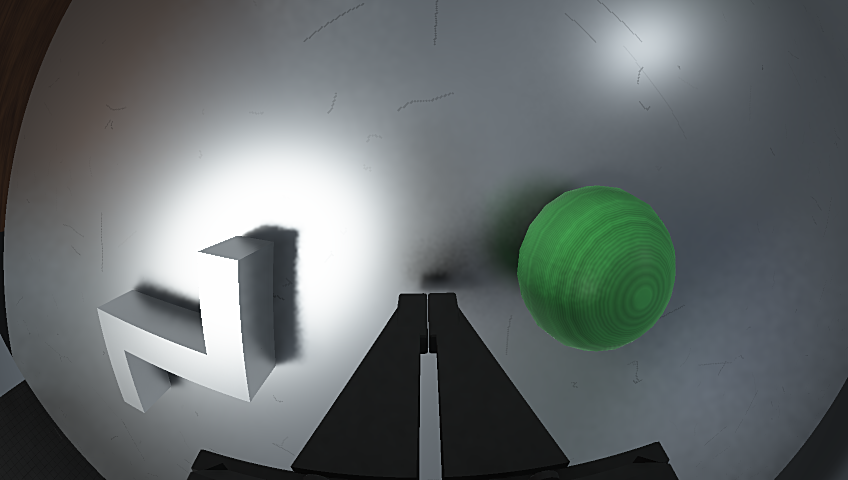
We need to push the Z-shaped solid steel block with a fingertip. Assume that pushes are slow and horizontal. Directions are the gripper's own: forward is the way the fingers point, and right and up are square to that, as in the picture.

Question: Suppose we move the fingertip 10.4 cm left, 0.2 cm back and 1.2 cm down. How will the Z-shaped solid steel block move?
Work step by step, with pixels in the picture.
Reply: The push goes from (427, 301) to (192, 319).
In the picture, it goes mostly left.
The center of mass is at (177, 338).
The push's line passes above the center of mass.
Pushing left, above the center of mass, turns it counterclockwise.
Answer: It slides, and turns counterclockwise by about 10° (seen from above).
